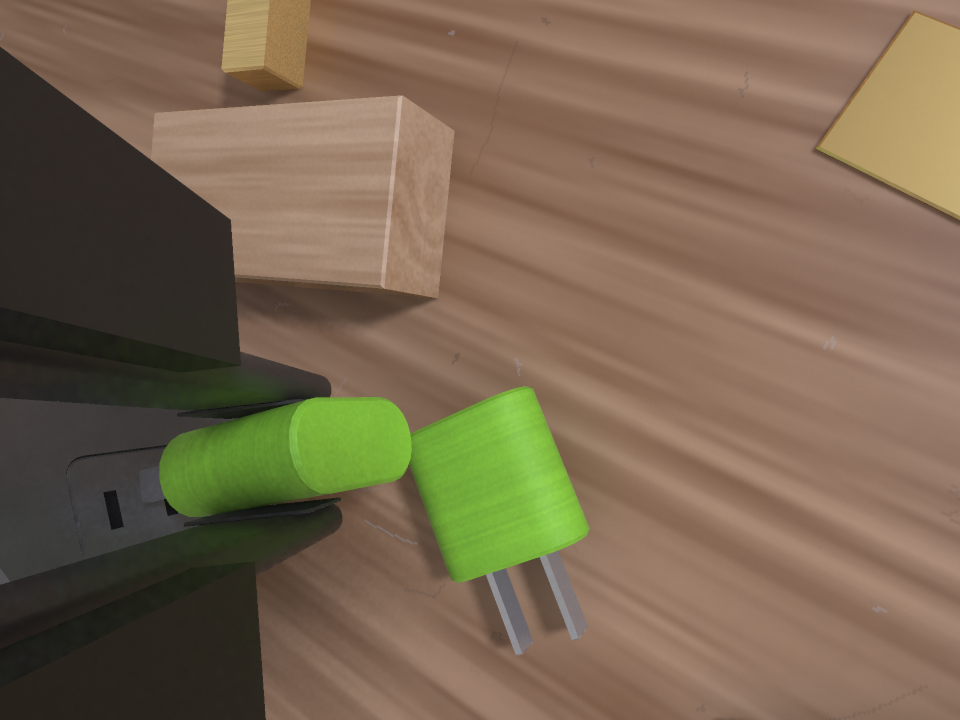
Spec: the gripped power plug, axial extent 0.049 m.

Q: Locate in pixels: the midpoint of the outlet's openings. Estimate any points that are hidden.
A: x=142, y=503
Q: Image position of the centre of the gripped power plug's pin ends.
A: x=171, y=482
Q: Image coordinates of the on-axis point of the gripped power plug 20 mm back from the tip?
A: x=240, y=467
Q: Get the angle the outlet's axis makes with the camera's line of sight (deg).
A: 37
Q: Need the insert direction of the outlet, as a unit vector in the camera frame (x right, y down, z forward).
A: [-0.86, 0.32, 0.41]
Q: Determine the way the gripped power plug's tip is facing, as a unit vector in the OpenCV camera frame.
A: [-0.86, 0.23, 0.45]
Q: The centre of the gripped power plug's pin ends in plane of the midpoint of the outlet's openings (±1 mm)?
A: No
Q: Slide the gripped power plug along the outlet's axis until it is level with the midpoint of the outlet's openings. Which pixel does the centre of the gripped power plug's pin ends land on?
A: x=150, y=490
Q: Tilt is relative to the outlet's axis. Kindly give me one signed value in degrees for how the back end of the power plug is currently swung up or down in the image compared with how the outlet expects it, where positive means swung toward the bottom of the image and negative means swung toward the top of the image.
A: +5°
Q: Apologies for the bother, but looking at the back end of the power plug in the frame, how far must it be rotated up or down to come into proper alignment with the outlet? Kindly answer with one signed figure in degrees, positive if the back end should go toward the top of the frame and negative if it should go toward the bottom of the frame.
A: +5°
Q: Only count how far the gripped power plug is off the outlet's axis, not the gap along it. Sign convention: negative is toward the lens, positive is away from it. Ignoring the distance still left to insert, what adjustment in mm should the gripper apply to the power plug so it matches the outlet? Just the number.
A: -3
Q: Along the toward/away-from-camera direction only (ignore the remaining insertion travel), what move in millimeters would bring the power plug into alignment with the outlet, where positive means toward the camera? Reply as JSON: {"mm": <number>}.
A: {"mm": 3}
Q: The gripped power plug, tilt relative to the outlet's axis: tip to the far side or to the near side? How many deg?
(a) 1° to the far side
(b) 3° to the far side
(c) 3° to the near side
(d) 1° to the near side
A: b
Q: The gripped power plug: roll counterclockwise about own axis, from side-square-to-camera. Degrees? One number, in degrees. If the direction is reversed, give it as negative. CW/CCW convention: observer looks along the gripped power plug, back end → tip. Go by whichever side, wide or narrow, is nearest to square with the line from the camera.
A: -4
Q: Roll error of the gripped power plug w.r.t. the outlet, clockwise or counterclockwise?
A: Clockwise
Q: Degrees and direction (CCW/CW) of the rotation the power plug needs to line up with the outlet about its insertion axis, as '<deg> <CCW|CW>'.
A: 3 CCW
